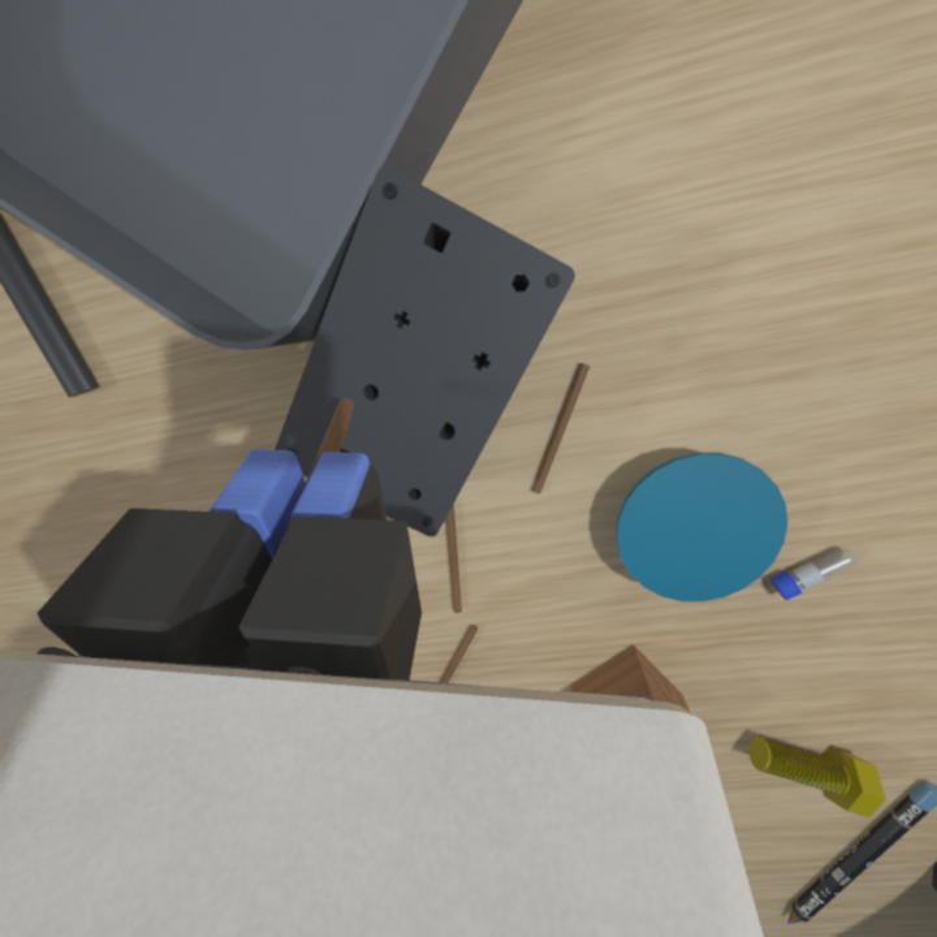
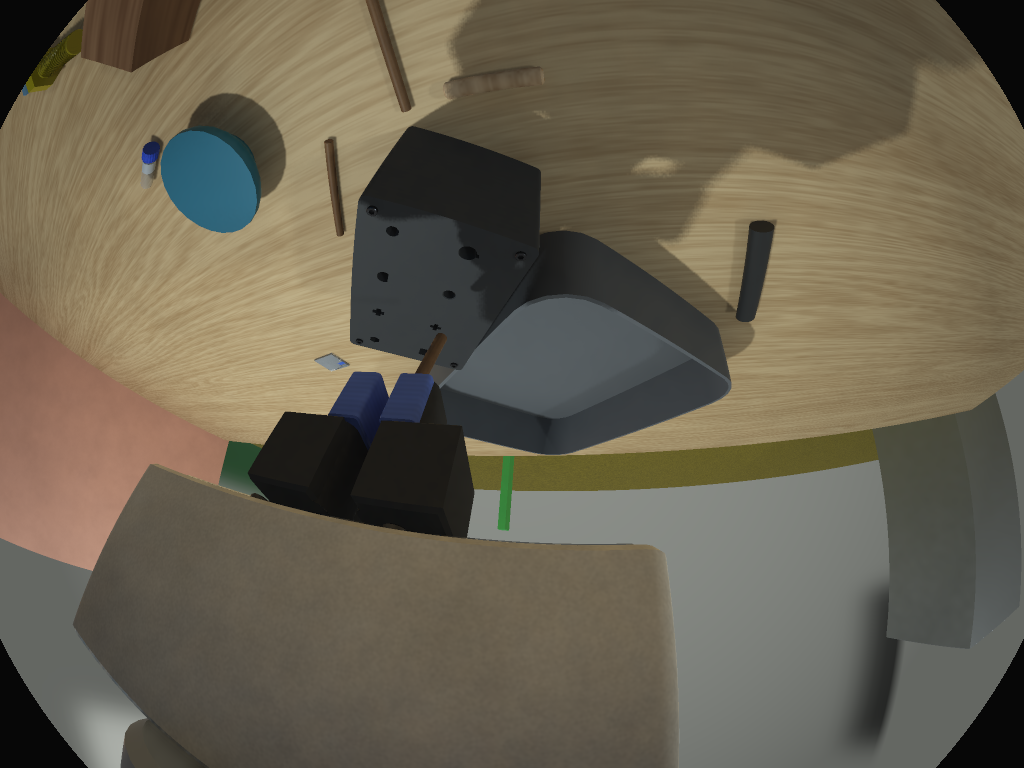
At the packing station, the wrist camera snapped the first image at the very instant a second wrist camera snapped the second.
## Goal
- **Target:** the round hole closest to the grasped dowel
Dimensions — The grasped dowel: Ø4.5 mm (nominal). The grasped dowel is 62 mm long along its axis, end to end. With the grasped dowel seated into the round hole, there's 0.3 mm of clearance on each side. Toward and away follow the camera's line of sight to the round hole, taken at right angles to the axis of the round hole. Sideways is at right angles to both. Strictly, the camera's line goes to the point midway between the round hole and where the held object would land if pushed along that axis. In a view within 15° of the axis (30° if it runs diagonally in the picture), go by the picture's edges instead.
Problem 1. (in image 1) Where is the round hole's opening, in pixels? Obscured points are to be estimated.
(370, 392)
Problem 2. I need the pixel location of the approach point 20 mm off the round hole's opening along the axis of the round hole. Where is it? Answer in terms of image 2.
(440, 335)
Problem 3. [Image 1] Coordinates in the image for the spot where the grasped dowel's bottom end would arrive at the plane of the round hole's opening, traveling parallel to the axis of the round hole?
(368, 393)
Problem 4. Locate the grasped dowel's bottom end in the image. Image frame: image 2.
(441, 337)
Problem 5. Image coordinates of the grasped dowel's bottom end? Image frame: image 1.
(346, 405)
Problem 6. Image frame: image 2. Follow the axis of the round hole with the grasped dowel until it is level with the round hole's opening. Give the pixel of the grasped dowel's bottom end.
(450, 294)
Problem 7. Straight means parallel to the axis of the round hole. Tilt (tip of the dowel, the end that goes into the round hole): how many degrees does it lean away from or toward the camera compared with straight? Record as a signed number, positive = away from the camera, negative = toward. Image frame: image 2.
16°
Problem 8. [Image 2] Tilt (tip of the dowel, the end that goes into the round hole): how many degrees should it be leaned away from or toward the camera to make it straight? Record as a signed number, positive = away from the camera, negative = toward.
-16°
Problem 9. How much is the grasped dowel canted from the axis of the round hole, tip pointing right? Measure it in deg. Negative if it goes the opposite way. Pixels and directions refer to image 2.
+12
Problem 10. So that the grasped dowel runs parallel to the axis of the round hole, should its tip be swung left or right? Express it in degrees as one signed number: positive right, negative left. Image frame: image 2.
-12
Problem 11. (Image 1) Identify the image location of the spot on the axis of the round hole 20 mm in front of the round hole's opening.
(350, 403)
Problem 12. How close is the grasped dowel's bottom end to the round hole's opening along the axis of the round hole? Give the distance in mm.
21.1 mm
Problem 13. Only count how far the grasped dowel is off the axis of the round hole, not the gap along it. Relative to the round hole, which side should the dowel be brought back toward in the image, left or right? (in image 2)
Left
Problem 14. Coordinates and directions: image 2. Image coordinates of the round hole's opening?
(449, 295)
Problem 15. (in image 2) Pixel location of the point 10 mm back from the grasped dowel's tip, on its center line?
(432, 354)
